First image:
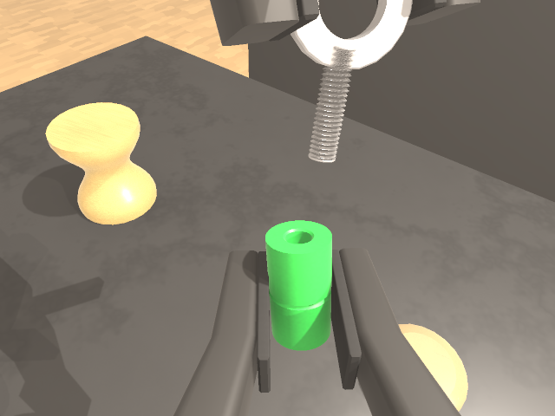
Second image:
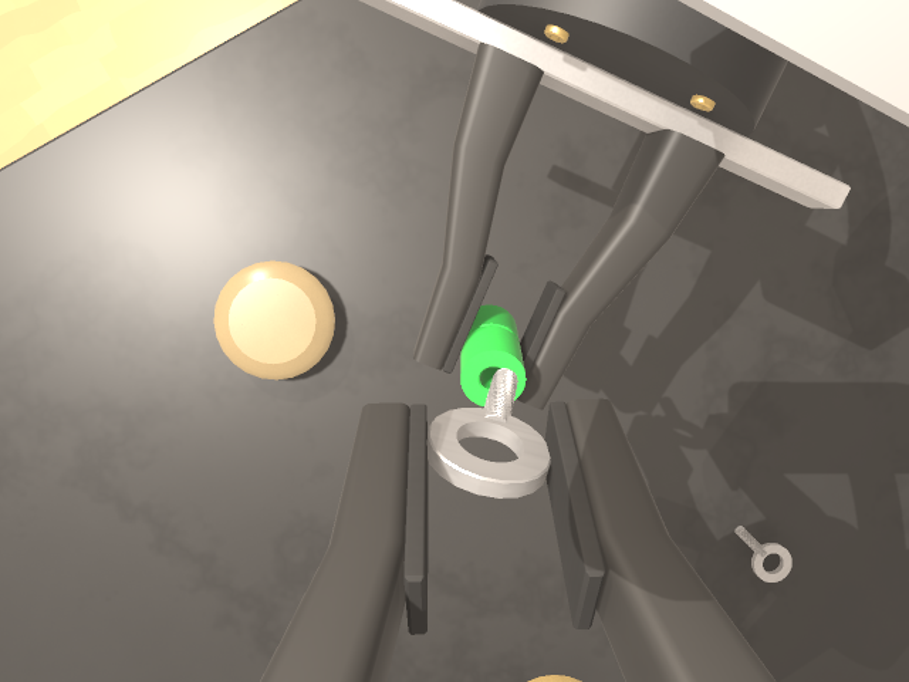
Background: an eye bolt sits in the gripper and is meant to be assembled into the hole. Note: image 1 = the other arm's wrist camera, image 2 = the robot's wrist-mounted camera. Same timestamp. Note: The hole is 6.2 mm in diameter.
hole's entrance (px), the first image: (298, 236)
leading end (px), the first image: (321, 158)
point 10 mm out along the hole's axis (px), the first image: (297, 196)
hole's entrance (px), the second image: (493, 379)
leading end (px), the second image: (505, 379)
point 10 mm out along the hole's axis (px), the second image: (495, 401)
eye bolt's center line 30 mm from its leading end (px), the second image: (483, 467)
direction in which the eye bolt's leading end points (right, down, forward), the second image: [0.17, -0.38, 0.91]
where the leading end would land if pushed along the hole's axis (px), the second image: (499, 331)
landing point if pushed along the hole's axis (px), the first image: (321, 264)
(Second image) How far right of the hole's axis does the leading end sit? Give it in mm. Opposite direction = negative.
2.6
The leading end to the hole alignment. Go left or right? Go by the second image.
left
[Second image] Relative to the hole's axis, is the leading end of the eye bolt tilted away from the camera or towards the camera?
away
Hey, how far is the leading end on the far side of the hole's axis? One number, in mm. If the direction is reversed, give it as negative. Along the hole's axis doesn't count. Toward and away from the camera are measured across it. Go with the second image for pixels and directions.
-12.1
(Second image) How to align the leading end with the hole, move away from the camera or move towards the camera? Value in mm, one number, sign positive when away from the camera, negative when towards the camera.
12.1
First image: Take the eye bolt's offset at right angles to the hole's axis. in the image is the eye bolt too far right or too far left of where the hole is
too far right
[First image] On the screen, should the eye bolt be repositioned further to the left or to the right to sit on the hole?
It should be repositioned further to the left.
